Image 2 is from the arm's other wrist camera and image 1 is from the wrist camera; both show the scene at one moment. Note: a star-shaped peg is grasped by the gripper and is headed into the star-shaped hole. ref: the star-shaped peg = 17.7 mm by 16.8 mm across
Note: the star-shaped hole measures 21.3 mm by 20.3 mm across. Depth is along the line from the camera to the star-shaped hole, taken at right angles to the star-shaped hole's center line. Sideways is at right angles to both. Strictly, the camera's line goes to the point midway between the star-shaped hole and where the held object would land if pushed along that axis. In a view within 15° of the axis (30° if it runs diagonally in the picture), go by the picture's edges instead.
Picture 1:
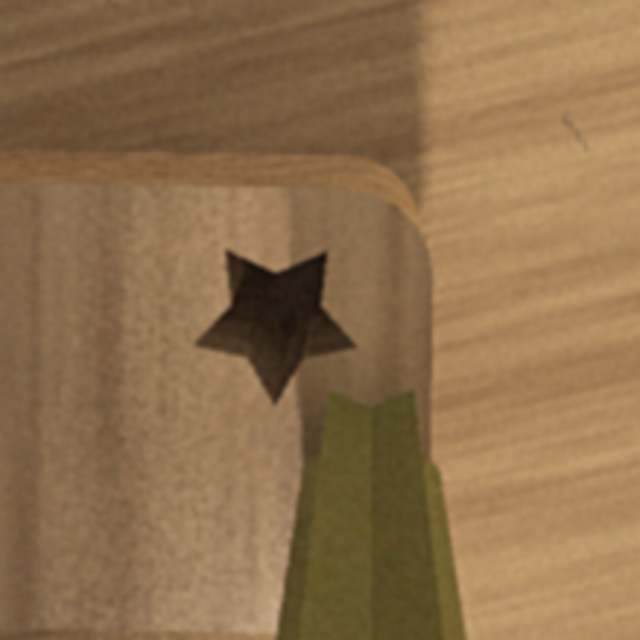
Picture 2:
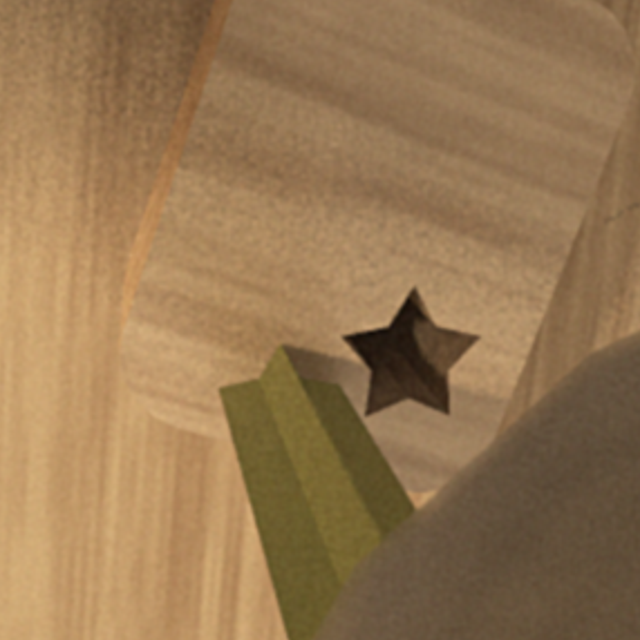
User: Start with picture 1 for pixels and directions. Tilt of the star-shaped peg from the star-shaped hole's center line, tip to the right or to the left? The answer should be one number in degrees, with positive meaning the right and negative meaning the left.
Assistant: 0
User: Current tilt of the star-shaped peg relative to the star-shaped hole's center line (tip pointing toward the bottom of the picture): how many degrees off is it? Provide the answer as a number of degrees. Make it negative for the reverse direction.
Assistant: 1
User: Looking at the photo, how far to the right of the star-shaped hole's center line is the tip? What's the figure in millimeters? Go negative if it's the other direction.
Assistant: 12.2
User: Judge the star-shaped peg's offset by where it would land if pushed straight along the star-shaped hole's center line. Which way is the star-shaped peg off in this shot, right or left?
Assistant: It's off to the right.
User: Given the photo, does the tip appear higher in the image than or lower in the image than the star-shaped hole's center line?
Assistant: lower
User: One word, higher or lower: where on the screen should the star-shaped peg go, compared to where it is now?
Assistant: higher
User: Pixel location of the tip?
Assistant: [371, 447]
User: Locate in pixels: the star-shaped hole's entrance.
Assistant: [275, 320]
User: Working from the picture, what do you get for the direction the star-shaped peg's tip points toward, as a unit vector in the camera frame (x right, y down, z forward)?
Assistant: [0.00, -0.02, 1.00]
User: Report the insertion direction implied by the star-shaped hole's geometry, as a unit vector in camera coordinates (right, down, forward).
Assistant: [-0.01, -0.03, 1.00]
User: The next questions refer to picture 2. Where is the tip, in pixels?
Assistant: [279, 405]
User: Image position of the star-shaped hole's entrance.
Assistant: [410, 358]
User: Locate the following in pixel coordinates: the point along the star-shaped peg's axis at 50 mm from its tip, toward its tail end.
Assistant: [337, 540]
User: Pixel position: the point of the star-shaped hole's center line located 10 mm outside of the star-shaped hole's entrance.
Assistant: [425, 377]
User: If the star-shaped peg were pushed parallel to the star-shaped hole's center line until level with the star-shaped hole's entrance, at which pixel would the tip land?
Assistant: [279, 404]
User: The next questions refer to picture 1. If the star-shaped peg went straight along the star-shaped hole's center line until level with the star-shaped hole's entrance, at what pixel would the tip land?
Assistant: [371, 446]
